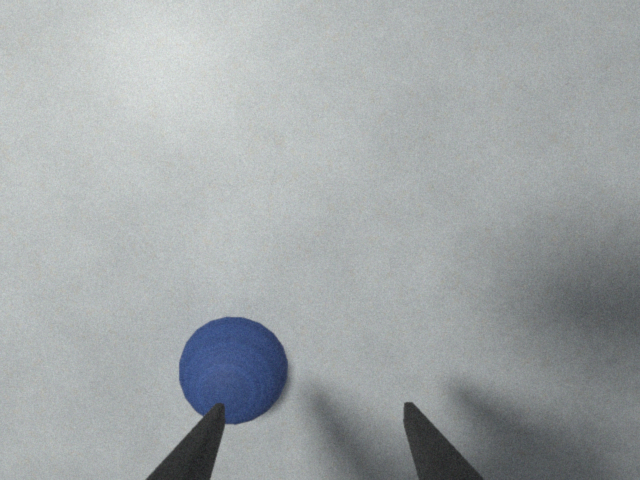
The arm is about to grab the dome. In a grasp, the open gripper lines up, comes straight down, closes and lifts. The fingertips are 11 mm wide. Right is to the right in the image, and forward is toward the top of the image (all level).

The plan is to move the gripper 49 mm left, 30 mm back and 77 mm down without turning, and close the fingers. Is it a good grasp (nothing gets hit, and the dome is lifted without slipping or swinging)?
Yes.

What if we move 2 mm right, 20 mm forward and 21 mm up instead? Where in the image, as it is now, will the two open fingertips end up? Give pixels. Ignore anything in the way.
(216, 395) and (422, 394)

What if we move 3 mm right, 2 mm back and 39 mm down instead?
(246, 370) and (394, 370)

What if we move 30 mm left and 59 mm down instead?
(187, 349) and (323, 348)

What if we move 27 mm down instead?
(236, 379) and (392, 378)

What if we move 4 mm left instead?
(213, 413) and (392, 412)

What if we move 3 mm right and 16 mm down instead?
(238, 392) and (402, 391)

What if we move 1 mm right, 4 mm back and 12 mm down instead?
(234, 407) and (401, 406)
